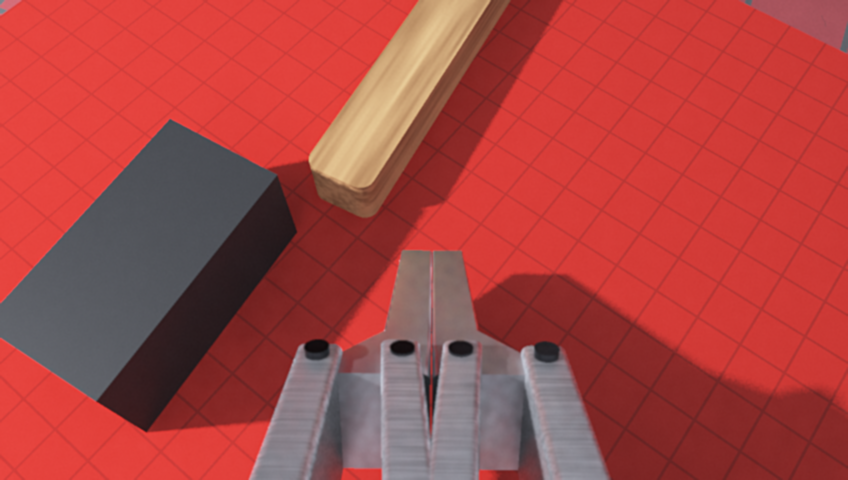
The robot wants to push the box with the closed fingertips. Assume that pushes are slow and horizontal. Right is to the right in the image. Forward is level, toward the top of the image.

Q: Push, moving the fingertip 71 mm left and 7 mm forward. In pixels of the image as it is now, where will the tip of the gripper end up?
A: [139, 264]

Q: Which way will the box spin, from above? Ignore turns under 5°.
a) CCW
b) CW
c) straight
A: a

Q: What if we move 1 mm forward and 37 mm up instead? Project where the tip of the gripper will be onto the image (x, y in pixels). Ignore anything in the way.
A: [432, 210]
